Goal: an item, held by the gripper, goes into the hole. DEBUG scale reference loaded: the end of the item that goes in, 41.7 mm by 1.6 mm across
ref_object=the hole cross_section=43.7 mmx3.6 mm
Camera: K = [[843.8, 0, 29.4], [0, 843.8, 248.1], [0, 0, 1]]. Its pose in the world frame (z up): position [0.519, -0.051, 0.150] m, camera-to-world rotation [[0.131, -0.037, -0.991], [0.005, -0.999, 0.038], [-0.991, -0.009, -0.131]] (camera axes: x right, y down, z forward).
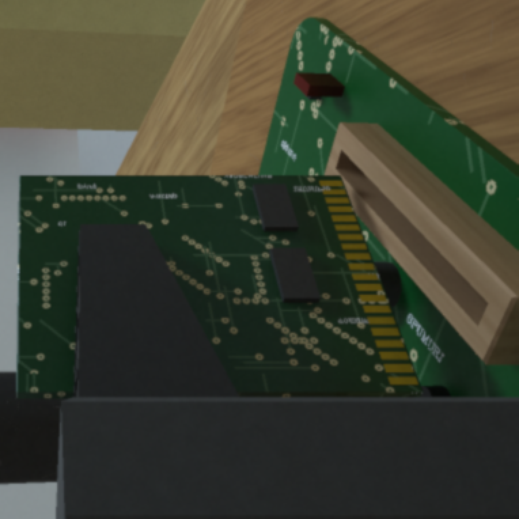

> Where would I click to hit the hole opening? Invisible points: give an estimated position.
(400, 225)
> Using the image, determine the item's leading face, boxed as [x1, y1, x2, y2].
[339, 176, 423, 397]
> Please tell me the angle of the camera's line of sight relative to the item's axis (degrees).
68°
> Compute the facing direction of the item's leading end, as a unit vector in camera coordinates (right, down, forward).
[1.00, 0.00, 0.00]
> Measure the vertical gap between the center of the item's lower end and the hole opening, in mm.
3.6 mm
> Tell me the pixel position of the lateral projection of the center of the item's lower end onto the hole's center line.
(376, 225)
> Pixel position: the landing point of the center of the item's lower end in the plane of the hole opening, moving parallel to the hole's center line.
(399, 274)
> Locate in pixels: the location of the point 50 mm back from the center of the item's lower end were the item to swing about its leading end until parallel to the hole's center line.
(36, 272)
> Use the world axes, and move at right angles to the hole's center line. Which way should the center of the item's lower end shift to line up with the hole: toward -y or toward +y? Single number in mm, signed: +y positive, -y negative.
7.2
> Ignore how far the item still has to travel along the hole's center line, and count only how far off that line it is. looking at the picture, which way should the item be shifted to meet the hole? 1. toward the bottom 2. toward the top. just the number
2
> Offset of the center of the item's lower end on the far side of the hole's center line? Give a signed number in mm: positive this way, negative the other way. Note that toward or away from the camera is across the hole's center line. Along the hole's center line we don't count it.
0.0
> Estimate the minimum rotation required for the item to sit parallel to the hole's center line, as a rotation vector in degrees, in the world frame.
[0, 8, 0]
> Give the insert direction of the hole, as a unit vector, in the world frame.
[0.00, 0.00, -1.00]
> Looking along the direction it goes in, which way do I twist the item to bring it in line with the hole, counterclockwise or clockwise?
Twist it 14° counterclockwise.
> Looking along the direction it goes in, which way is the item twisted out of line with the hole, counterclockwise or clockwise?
It's twisted 14° clockwise out of line.
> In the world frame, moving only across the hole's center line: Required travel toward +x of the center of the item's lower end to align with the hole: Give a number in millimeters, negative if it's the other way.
0.3
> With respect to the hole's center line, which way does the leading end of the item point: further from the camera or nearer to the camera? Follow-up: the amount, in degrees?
Nearer, 8°
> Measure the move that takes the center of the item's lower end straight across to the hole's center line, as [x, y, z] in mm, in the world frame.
[0.3, 7.2, 0.0]
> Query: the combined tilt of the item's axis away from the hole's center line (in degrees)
8°
